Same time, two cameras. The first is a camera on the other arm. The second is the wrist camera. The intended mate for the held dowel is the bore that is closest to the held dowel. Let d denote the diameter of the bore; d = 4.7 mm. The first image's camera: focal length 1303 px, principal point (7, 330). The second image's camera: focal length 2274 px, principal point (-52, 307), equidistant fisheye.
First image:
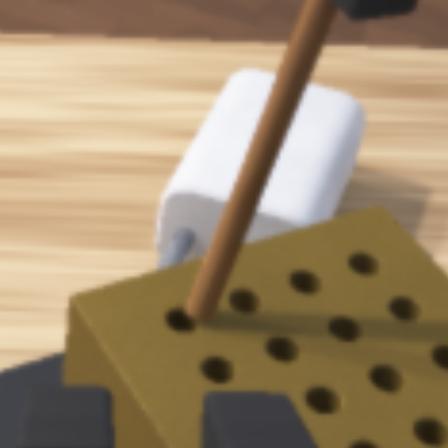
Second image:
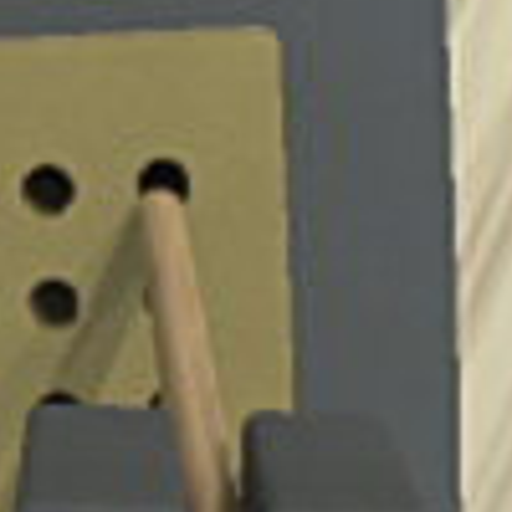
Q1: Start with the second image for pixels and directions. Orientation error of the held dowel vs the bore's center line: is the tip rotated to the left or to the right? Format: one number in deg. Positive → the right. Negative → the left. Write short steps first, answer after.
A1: Tip at (158, 212)
50 mm back along its center line: (201, 472)
If it were straight, that would be at (153, 295)
The difference has a component of 51.2 px to the right
At about 15.36 px/mm, that's 51.2 / 15.36 = 3.3 mm
Its back end leans asin(3.3 / 50) = 4° that way, so its tip points to the left
So: -4
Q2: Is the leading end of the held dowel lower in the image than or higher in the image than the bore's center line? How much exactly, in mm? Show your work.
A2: Tip at (158, 212), bore at (162, 185)
Gap along the axis ≈ 1.0 mm
Pushed straight in, it lands at (158, 211)
Its miss has a component of 25.9 px toward the bottom of the picture
Scale that way ≈ 11.51 px/mm
Offset = 25.9 / 11.51 = 2.3 mm
So: Lower, 2.3 mm
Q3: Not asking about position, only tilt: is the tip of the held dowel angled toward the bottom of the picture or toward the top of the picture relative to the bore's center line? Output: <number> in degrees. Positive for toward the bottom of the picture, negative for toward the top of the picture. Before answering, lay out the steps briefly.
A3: Tip at (158, 212)
50 mm back along its center line: (201, 472)
If it were straight, that would be at (153, 295)
The difference has a component of 180.8 px toward the bottom of the picture
At about 15.13 px/mm, that's 180.8 / 15.13 = 11.9 mm
Its back end leans asin(11.9 / 50) = 14° that way, so its tip points toward the top of the picture
So: -14
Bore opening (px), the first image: (183, 319)
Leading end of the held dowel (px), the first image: (199, 312)
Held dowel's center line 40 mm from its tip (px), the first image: (302, 54)
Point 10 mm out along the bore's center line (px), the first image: (191, 267)
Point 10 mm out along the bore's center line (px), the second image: (161, 197)
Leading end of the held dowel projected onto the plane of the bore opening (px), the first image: (198, 317)
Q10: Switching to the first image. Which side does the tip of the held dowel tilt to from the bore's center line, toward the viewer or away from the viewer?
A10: Toward
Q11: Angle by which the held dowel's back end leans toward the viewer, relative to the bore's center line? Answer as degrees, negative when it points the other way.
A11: -11
